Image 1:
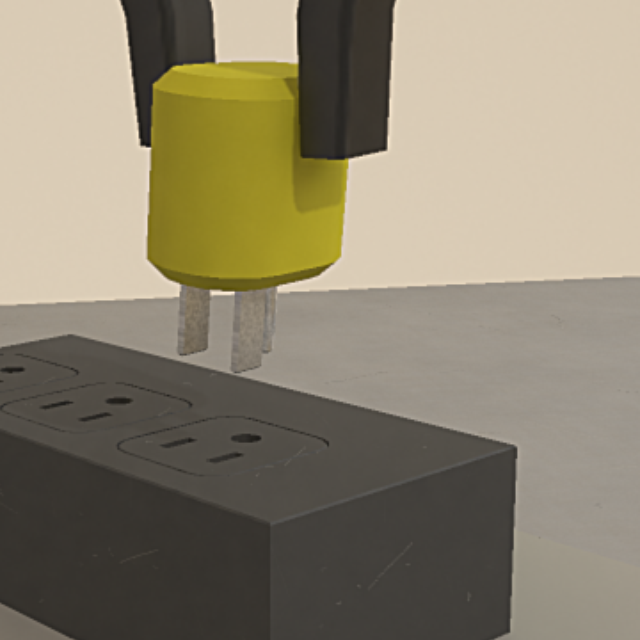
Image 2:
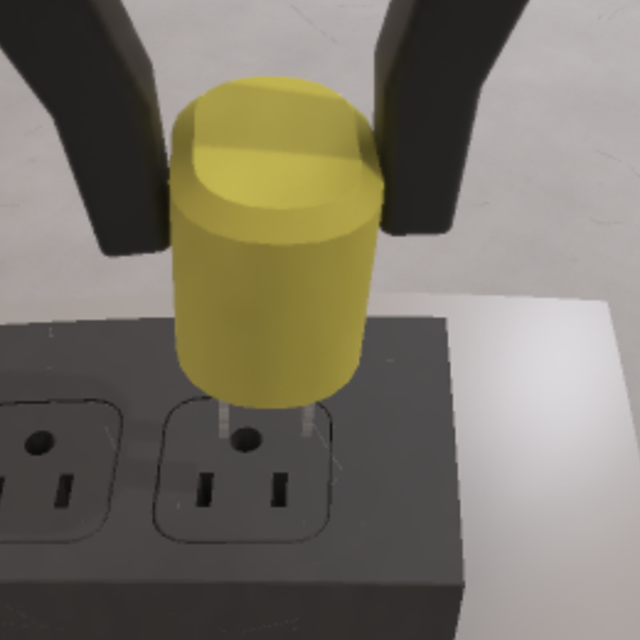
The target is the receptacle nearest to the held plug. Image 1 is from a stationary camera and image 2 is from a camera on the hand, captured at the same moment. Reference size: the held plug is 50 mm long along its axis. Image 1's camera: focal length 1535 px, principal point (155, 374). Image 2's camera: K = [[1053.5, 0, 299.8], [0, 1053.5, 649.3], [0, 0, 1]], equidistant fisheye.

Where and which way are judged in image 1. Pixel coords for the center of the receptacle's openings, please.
(222, 444)

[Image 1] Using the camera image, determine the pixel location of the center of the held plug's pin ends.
(238, 356)

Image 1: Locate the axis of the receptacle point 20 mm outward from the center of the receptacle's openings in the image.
(221, 337)

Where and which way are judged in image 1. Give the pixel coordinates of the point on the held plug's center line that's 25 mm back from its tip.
(246, 217)

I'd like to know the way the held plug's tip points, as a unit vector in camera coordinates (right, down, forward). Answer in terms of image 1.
[-0.04, 0.95, 0.30]

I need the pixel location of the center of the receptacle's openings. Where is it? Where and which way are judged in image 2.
(243, 465)

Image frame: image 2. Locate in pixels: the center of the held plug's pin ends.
(263, 399)

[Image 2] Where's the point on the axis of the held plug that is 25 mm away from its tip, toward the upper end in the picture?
(268, 282)

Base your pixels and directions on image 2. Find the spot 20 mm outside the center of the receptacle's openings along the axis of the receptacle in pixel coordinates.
(234, 387)

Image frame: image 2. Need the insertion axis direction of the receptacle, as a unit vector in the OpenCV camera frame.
[0.03, 0.47, 0.88]

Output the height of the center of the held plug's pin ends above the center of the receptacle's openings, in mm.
17

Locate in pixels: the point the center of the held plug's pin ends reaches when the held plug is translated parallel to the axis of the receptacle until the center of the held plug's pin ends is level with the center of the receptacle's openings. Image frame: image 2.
(269, 466)

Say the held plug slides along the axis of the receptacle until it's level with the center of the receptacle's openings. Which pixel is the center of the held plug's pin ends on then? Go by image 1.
(238, 449)

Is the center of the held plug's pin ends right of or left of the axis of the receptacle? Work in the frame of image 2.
right

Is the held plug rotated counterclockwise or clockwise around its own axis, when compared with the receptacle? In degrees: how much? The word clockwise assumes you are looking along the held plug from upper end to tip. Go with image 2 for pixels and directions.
5.2° counterclockwise

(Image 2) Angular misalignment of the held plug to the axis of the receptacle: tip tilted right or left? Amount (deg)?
5.1° left
